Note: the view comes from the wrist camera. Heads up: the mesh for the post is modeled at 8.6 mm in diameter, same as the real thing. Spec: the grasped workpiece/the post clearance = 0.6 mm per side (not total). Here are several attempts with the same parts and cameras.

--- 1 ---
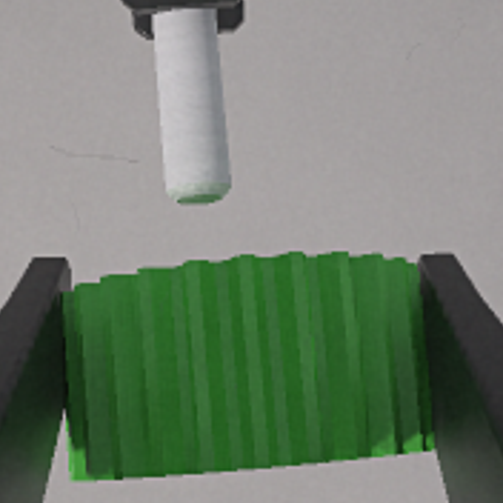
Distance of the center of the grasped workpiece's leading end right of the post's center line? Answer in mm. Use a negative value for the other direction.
+4.0

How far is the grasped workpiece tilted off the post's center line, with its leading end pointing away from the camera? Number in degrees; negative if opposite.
+1

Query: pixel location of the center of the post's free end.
[199, 199]

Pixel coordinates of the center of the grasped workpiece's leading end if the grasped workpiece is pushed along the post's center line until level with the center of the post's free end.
[230, 201]

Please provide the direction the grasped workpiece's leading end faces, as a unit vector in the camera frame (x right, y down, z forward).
[-0.08, -0.97, 0.23]

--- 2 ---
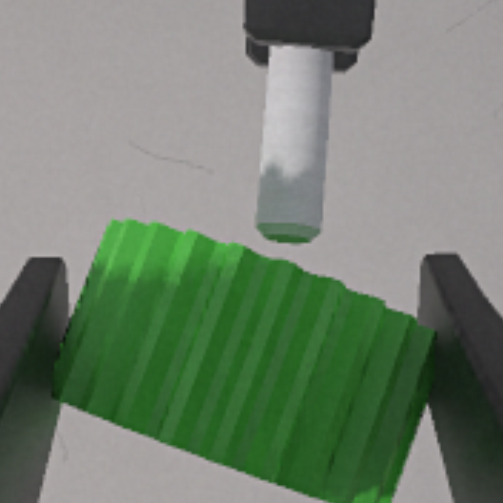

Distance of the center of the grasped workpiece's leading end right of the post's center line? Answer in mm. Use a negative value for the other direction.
-1.0

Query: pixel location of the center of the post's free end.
[287, 239]

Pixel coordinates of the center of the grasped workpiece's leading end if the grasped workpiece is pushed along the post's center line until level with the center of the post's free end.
[280, 241]

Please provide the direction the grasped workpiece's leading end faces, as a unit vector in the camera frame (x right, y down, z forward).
[0.35, -0.92, 0.19]

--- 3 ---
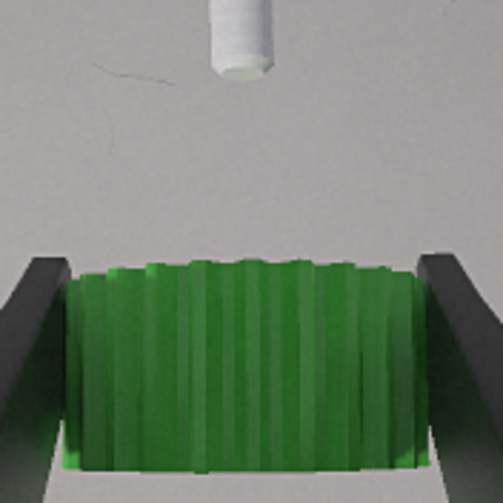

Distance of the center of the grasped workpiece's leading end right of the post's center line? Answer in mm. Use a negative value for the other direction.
0.0

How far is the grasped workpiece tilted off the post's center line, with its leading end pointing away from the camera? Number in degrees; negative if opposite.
0

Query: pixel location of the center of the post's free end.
[242, 73]

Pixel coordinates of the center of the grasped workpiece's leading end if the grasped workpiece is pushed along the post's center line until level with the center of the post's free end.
[242, 73]

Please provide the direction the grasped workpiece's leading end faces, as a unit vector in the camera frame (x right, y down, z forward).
[0.00, -0.98, 0.21]

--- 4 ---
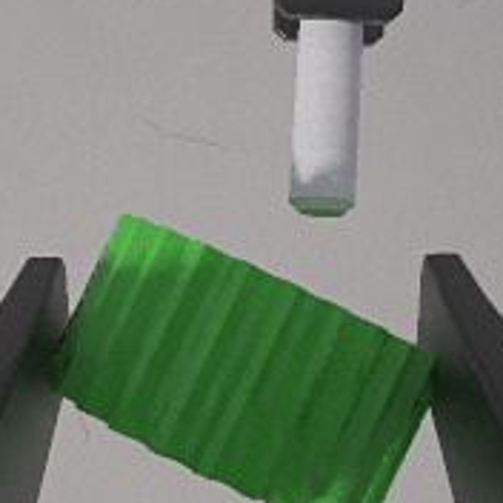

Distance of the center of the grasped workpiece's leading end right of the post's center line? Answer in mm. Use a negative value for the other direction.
-4.2

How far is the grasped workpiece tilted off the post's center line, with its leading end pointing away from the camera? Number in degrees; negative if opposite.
-3

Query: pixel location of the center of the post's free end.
[321, 213]

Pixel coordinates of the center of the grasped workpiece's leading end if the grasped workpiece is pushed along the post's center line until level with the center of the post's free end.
[289, 214]

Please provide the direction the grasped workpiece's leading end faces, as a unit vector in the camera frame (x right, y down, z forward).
[0.43, -0.90, 0.10]

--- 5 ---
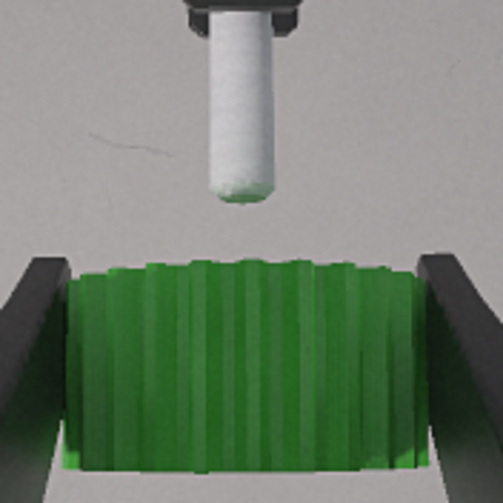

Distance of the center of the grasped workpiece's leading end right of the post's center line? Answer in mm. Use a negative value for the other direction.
+0.1

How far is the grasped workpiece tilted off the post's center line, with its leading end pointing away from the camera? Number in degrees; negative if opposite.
0

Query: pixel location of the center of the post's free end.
[243, 198]

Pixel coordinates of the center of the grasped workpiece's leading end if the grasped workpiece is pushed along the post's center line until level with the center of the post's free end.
[244, 198]

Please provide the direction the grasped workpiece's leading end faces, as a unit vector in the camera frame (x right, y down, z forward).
[0.00, -0.98, 0.21]

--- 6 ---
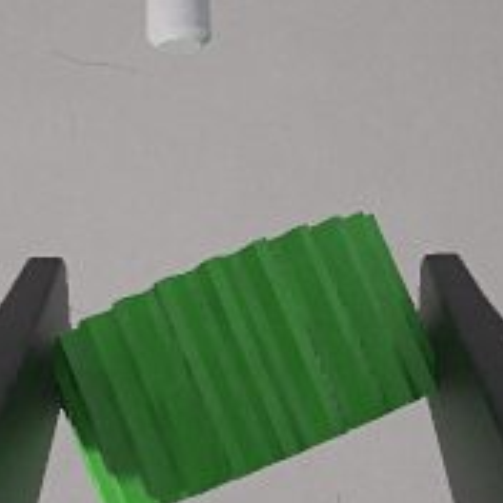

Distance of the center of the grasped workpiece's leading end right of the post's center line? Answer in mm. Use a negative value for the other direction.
+3.3

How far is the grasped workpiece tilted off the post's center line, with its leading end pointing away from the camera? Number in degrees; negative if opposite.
+1

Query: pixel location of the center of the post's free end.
[179, 46]

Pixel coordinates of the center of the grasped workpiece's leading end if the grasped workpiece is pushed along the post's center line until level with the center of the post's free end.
[204, 53]

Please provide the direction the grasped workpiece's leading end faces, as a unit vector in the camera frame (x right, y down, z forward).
[-0.38, -0.90, 0.21]

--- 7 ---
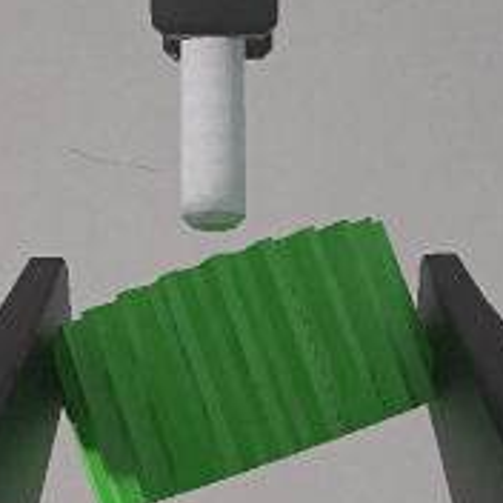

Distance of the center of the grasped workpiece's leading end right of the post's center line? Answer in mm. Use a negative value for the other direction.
+0.1

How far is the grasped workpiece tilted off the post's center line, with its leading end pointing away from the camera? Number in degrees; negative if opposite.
+1

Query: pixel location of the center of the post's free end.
[213, 227]

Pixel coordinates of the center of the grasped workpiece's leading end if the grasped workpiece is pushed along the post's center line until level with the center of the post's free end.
[214, 227]

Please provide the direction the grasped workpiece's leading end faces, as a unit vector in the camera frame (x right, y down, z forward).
[-0.33, -0.92, 0.22]

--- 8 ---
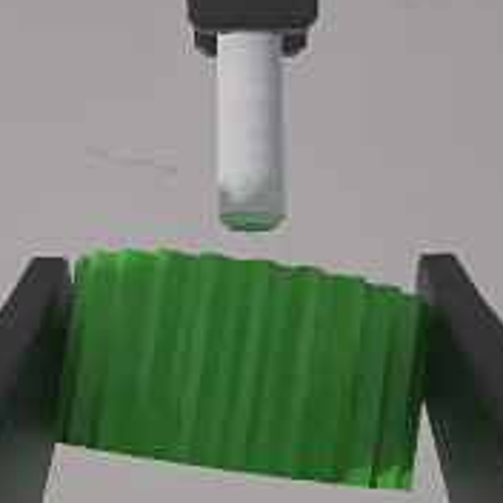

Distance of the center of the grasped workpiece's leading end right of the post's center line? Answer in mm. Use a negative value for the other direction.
+0.3

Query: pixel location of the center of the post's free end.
[251, 227]

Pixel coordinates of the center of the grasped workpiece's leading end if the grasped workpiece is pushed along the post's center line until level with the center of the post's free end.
[254, 234]

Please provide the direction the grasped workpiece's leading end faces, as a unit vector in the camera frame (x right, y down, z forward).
[0.14, -0.97, 0.21]
